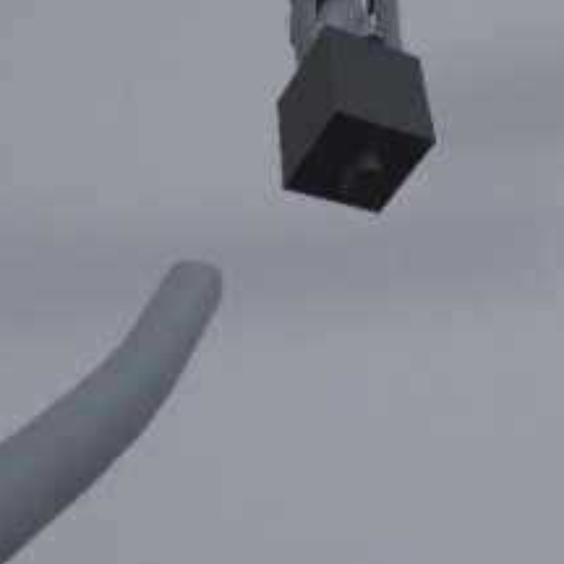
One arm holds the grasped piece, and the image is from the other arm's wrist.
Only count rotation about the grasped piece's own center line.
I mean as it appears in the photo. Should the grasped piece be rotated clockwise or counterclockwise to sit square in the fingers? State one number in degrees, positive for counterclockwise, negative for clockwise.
28
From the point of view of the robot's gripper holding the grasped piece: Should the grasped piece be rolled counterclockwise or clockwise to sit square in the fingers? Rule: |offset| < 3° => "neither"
Clockwise
